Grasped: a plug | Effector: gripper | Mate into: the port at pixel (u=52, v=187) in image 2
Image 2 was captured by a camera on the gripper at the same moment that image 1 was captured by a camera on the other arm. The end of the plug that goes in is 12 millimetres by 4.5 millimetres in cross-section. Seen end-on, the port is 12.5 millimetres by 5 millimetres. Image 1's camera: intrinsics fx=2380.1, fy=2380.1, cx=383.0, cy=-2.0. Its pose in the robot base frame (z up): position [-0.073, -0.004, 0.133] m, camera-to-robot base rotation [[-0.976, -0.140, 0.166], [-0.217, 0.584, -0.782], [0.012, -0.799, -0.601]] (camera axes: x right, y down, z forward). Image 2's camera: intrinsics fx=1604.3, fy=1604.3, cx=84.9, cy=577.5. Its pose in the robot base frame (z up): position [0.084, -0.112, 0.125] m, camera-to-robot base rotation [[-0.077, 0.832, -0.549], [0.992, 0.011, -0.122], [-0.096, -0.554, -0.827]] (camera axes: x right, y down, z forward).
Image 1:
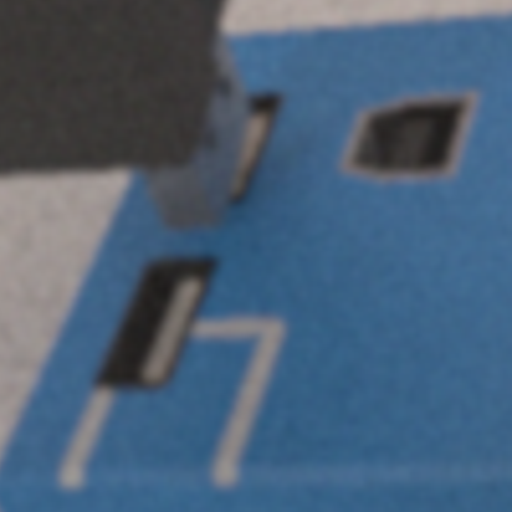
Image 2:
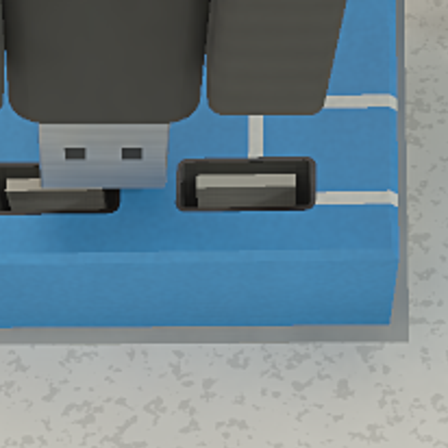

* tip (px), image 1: (209, 170)
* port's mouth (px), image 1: (230, 148)
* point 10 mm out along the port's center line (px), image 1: (191, 42)
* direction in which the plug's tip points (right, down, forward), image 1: [0.21, 0.74, 0.64]
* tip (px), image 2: (102, 170)
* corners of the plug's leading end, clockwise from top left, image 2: (40, 150), (164, 150), (165, 189), (40, 189)
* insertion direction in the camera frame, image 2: [0.11, 0.31, 0.94]
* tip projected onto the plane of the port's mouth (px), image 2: (105, 182)
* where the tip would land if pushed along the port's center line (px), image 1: (218, 192)
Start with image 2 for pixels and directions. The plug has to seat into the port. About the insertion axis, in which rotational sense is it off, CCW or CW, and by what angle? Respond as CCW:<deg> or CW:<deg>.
CCW:3
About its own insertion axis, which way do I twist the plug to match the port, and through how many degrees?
Clockwise, through 3 degrees.
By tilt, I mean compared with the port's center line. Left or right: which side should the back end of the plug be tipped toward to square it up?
Left
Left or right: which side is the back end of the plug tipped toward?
Right
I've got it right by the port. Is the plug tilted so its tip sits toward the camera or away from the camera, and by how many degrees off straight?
Tip toward the camera, 2°
